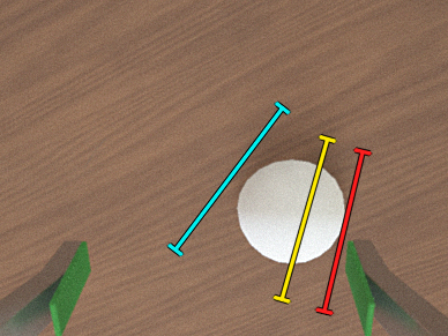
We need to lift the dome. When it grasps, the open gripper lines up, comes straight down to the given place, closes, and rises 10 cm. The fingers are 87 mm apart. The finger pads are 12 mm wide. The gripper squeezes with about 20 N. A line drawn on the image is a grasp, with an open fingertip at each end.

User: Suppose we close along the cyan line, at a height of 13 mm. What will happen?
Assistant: The fingers miss it, and close on air.
